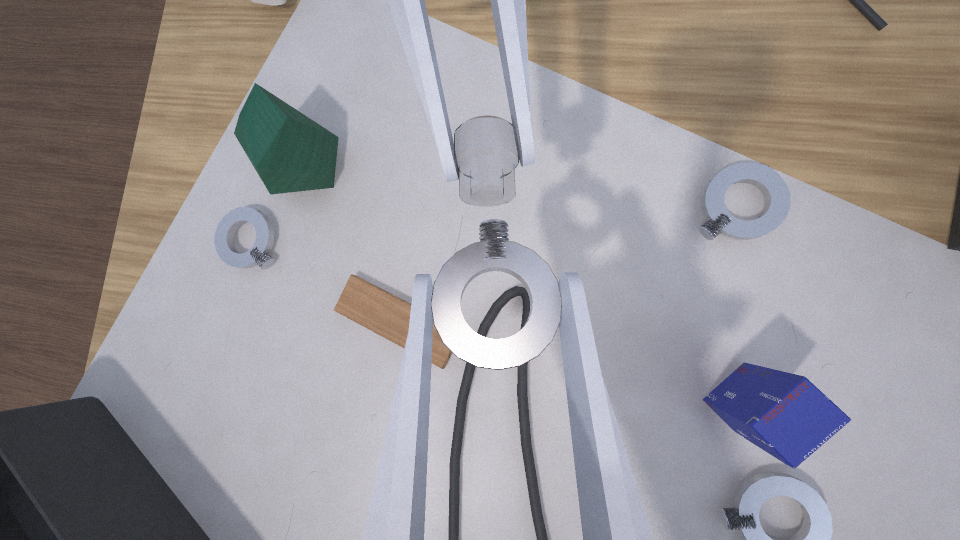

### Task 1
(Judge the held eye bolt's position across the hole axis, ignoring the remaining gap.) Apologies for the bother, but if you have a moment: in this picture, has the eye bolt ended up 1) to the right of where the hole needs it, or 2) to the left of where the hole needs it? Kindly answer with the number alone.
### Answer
1
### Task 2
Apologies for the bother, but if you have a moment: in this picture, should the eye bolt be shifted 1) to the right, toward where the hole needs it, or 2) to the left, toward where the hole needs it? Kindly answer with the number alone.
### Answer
2
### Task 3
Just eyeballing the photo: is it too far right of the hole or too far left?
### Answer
It's too far right.
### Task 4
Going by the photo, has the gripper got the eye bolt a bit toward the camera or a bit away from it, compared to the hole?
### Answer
A bit away from the camera, 1.3 mm.
